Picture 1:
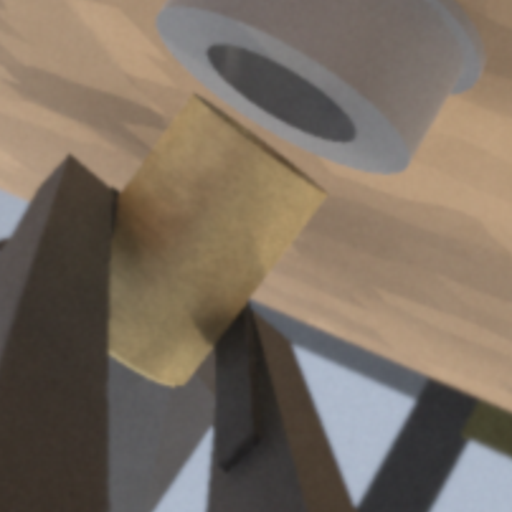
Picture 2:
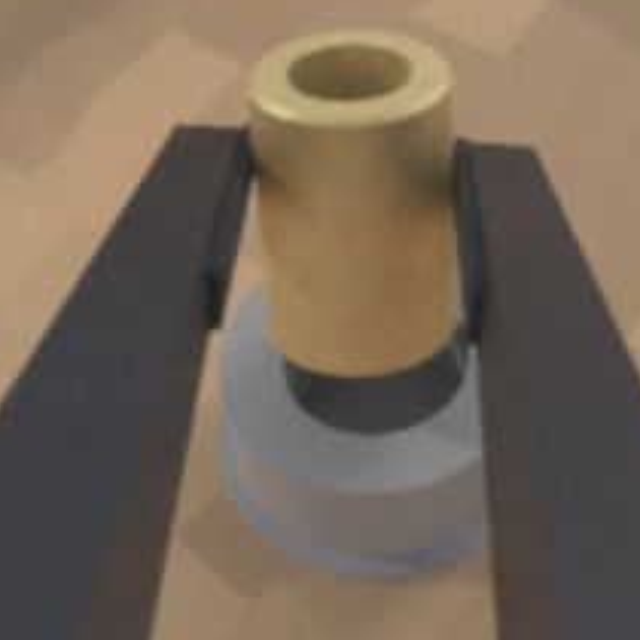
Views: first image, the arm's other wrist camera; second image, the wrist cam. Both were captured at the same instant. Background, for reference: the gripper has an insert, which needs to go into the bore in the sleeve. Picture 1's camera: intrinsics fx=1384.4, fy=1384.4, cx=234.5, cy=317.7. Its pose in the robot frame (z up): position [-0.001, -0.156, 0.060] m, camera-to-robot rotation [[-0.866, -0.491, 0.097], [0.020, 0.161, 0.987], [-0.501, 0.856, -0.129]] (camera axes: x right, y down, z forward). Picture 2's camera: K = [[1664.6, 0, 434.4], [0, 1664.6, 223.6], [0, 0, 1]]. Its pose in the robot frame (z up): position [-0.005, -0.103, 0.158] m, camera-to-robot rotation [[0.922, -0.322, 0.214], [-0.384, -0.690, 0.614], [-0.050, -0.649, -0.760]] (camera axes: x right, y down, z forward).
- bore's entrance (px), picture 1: (281, 94)
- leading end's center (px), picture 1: (260, 143)
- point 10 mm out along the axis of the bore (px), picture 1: (238, 167)
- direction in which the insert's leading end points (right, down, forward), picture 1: [0.60, -0.79, -0.16]
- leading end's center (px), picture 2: (362, 319)
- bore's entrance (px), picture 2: (375, 356)
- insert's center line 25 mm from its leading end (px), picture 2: (351, 106)
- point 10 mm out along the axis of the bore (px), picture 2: (368, 298)
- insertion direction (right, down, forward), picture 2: [0.05, 0.65, 0.76]
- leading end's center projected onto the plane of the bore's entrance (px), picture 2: (366, 354)
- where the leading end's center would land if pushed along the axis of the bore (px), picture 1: (287, 99)
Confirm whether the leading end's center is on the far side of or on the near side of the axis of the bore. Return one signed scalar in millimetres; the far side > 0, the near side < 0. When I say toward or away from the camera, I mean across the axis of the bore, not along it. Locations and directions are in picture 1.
0.5
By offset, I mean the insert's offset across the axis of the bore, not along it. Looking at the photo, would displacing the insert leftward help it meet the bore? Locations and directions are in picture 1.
Yes
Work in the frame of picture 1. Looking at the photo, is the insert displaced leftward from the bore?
No
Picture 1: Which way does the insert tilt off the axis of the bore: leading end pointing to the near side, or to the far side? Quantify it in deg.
near side, 17.0°
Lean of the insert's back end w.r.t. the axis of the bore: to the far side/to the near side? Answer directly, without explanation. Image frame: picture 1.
far side
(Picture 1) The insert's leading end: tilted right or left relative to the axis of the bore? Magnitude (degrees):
right, 5.9°
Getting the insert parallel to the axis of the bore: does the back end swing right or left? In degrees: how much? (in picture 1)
right, 5.9°
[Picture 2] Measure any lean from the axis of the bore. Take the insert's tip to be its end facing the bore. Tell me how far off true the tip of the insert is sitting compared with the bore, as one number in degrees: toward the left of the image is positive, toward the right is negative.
3.9°
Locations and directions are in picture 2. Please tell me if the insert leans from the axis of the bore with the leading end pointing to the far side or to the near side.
near side
